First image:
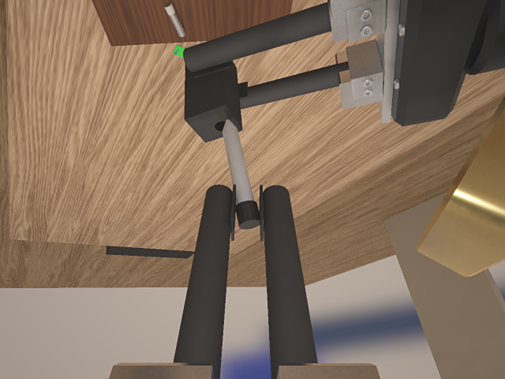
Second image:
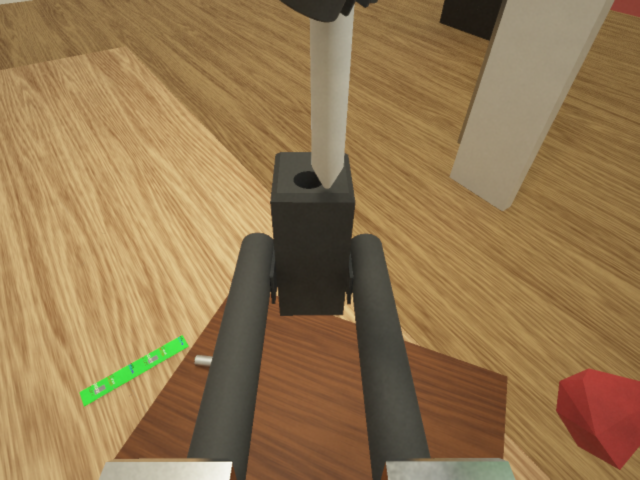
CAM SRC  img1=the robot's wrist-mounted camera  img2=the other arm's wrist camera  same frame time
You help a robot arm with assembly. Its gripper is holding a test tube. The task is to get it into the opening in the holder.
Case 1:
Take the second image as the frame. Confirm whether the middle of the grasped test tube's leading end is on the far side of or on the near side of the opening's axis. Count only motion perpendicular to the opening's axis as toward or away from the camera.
near side

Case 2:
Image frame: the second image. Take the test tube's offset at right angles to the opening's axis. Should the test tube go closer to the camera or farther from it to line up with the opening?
Farther

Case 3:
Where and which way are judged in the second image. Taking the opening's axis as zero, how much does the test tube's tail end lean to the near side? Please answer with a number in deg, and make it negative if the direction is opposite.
6

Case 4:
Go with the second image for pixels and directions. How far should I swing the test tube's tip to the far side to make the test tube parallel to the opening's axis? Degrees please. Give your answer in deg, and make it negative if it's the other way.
-6
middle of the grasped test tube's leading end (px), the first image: (227, 120)
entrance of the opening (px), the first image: (222, 126)
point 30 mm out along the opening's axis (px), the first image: (225, 171)
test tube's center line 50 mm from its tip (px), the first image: (245, 201)
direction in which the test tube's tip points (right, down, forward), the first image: [-0.20, -0.86, 0.47]
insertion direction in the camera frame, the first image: [-0.09, -0.88, 0.46]
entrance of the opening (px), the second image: (308, 179)
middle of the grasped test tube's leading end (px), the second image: (327, 186)
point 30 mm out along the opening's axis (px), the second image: (308, 72)
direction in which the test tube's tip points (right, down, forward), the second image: [-0.01, 0.64, 0.77]
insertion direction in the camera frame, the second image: [-0.02, 0.72, 0.69]
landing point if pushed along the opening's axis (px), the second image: (326, 191)
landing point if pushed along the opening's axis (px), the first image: (227, 118)

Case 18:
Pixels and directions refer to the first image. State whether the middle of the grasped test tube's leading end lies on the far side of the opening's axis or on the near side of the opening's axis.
near side

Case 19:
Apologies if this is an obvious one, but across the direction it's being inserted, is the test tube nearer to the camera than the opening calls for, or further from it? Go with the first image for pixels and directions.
nearer

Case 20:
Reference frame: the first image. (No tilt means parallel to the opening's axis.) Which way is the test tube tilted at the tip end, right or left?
Left

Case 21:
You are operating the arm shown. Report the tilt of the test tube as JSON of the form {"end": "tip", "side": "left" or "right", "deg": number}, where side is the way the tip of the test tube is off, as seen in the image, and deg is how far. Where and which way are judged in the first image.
{"end": "tip", "side": "left", "deg": 6}
